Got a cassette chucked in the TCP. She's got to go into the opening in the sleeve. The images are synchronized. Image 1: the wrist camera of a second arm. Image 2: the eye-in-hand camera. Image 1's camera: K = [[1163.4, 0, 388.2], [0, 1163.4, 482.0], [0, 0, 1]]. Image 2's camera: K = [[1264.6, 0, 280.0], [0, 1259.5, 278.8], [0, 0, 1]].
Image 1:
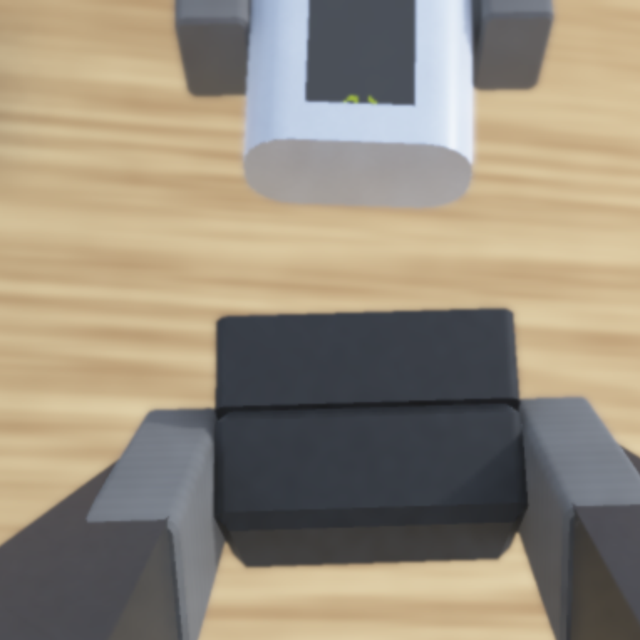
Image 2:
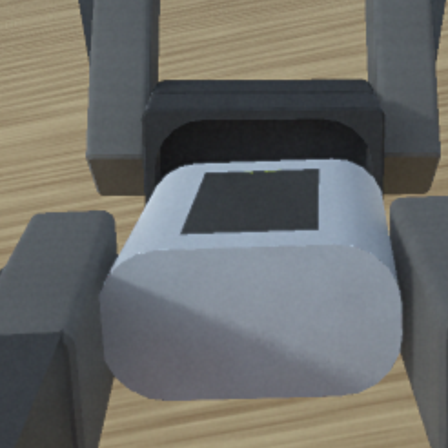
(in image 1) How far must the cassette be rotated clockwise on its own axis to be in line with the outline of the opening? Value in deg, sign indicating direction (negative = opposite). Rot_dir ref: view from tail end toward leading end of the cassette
2.4
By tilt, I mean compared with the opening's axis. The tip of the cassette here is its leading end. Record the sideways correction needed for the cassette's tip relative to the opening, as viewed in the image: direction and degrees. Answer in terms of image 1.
Right, 2.7°
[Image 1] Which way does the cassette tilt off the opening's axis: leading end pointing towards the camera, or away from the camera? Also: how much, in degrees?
Away, 1.2 degrees
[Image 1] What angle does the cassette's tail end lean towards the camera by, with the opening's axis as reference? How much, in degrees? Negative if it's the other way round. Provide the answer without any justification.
1.2
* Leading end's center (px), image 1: (357, 175)
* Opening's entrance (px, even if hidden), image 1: (366, 347)
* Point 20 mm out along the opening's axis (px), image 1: (361, 196)
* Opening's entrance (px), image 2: (263, 179)
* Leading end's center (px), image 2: (267, 222)
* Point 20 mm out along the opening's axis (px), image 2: (264, 219)
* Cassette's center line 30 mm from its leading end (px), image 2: (253, 301)
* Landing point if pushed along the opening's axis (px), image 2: (266, 176)
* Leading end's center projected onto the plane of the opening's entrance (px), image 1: (363, 345)
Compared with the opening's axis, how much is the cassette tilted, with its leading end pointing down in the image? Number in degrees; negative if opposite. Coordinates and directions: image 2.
1.2
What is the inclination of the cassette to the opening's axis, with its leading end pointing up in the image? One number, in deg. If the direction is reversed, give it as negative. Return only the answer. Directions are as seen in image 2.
-1.2
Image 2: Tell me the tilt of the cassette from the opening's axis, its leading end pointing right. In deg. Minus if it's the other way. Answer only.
2.8
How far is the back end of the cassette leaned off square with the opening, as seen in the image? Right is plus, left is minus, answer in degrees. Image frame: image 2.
-2.8°
